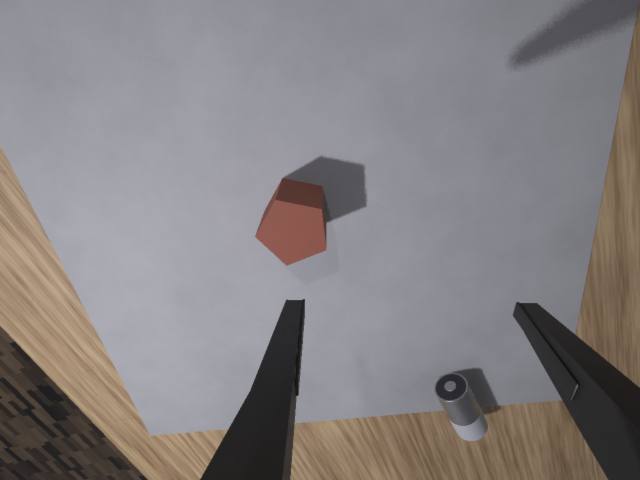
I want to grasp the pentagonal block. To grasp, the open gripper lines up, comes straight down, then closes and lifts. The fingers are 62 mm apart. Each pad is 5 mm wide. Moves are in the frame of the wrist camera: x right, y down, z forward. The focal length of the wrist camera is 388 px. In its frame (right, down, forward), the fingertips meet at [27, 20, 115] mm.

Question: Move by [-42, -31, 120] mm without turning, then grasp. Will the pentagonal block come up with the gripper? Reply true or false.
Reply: true
